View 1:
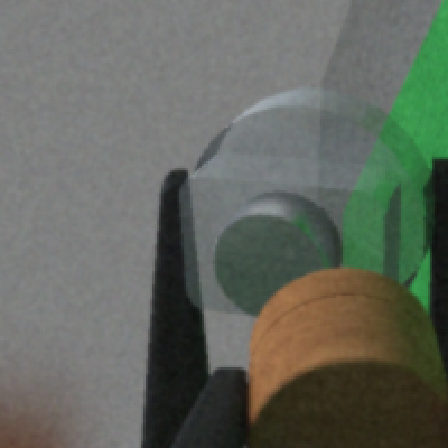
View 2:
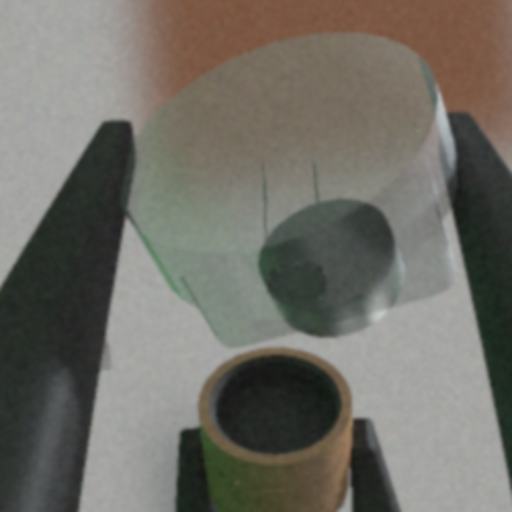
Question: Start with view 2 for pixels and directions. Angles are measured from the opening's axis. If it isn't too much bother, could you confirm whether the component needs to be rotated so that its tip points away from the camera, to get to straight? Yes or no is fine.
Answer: No
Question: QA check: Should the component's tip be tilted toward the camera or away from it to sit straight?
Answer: The tip should be tilted 3° toward the camera.
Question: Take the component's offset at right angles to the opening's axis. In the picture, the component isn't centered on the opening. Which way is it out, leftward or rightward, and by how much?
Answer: Rightward, 11.3 mm
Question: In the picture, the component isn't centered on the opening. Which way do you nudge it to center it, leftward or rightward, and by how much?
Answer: Leftward, 11.3 mm
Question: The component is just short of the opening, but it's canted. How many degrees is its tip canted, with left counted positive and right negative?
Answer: -18°
